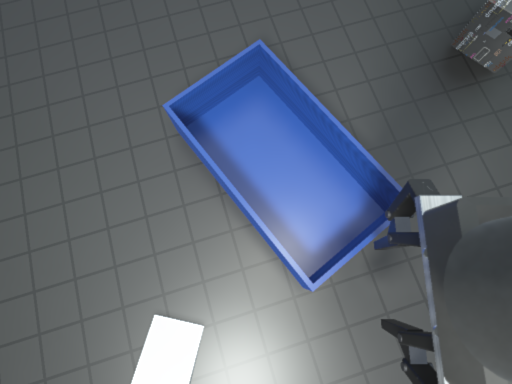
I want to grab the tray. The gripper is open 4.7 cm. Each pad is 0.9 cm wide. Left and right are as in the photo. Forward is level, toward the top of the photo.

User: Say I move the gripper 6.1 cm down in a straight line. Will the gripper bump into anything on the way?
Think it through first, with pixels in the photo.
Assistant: Path of the gripper's tip: (384, 283) to (356, 280)
Height above the table: 7.1 cm to 1.0 cm
After 1.9 cm, a finger hits the tray at (367, 243).
Answer: Yes
